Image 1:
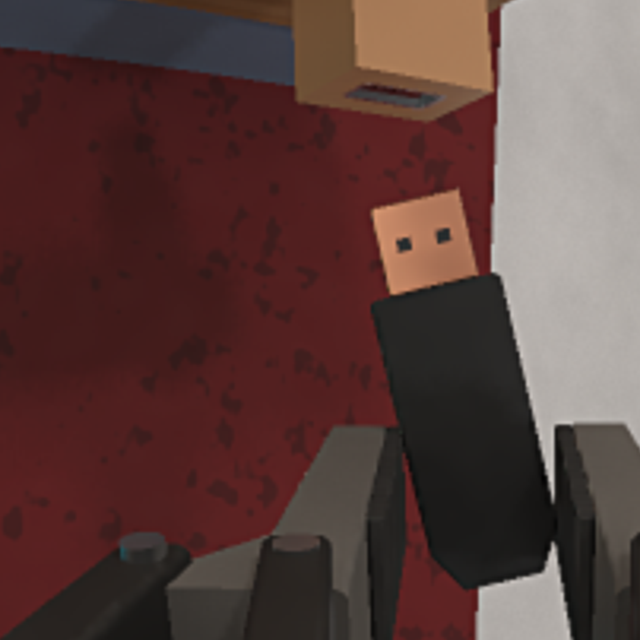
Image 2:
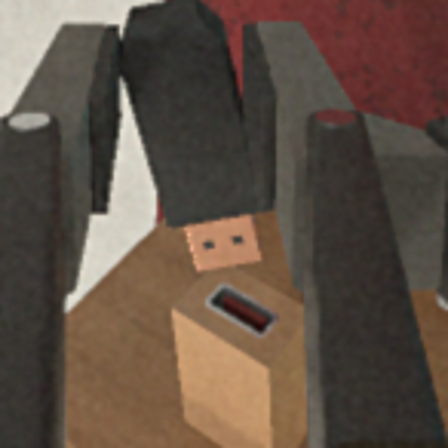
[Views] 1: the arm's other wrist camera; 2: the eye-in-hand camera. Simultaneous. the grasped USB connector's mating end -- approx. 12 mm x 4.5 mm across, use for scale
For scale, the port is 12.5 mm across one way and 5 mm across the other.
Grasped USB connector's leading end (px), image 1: (414, 200)
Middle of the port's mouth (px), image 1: (395, 96)
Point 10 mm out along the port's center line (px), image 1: (399, 166)
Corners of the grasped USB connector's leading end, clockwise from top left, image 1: (369, 208), (458, 188), (458, 191), (371, 212)
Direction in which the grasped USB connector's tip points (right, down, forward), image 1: [-0.23, -0.97, -0.05]
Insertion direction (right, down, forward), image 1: [-0.08, -0.99, 0.09]
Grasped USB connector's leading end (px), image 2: (229, 258)
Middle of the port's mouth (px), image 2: (242, 309)
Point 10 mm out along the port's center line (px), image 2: (239, 274)
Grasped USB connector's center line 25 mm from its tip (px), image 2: (199, 147)
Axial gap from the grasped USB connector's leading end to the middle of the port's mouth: 15.0 mm
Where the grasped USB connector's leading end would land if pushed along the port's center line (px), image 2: (232, 311)
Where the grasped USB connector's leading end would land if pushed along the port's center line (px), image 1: (407, 94)
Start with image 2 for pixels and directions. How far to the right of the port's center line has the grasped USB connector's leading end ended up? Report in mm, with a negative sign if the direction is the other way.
-1.7
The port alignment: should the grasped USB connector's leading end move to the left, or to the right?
Right
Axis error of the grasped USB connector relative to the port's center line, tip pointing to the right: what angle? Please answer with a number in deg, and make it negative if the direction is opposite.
9
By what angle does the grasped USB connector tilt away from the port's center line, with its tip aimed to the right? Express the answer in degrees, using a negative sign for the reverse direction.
9
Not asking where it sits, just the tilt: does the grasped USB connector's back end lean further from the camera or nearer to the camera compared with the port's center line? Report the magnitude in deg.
8° further
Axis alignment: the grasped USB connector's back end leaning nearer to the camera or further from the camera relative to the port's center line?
Further
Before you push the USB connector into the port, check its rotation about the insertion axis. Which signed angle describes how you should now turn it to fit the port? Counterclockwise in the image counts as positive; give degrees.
-39°
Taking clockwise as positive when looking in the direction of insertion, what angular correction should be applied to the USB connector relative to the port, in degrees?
39°
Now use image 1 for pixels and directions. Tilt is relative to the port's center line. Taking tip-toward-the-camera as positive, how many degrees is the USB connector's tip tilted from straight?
8 degrees
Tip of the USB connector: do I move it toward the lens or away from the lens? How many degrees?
Away from the lens, 8°
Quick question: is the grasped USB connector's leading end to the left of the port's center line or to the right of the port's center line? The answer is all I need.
Right
